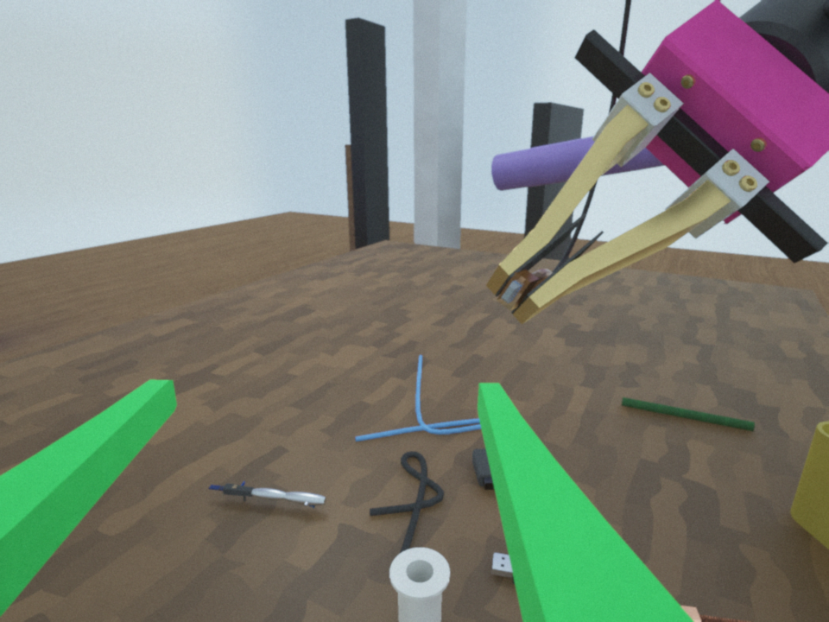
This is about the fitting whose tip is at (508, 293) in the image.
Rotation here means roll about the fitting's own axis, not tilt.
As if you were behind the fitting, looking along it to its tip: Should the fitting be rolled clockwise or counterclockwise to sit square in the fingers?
counterclockwise
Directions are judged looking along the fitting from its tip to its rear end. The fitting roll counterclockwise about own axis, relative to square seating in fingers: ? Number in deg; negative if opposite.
12
